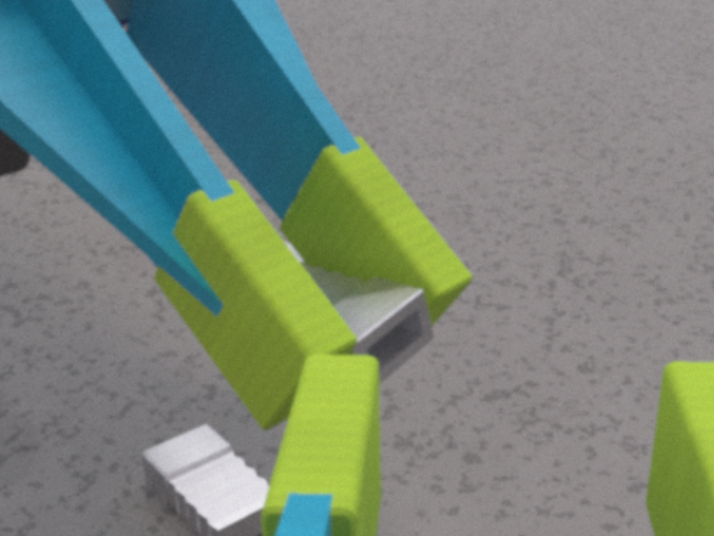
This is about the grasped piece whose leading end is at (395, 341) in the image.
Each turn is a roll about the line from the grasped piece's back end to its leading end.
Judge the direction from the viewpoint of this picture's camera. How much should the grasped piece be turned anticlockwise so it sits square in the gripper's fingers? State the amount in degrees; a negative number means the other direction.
-10
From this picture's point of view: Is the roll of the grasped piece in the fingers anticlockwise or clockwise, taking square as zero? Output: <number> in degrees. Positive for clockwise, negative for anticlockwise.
-10
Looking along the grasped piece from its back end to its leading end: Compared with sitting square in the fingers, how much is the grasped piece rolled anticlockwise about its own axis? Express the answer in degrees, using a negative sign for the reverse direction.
-10
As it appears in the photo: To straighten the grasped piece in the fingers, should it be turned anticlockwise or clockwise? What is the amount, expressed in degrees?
clockwise, 10 deg
